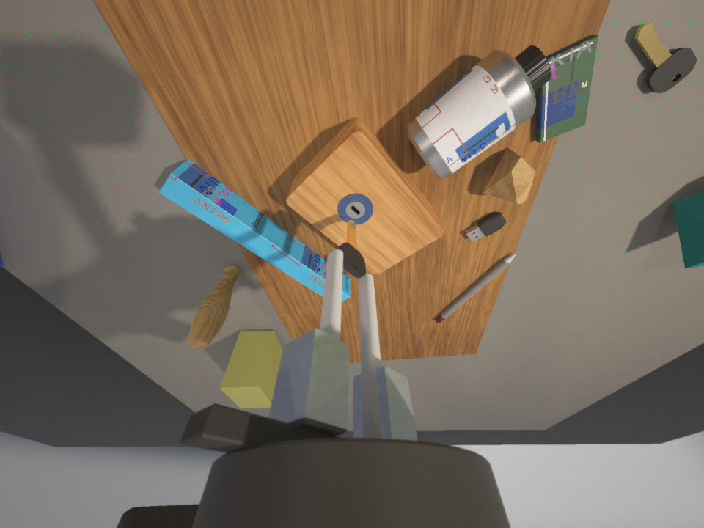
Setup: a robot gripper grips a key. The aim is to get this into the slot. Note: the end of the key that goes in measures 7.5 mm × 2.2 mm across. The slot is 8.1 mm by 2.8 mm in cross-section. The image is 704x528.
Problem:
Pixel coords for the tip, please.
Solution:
(352, 221)

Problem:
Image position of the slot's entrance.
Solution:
(355, 210)

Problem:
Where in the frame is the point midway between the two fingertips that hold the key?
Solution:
(351, 266)

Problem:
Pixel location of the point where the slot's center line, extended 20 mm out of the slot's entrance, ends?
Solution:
(355, 226)

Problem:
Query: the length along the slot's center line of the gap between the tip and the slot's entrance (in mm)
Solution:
11.5 mm

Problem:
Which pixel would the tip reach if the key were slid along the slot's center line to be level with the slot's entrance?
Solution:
(352, 212)

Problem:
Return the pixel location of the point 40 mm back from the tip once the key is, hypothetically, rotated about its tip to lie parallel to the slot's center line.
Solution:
(352, 263)

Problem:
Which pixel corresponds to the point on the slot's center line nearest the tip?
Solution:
(355, 219)
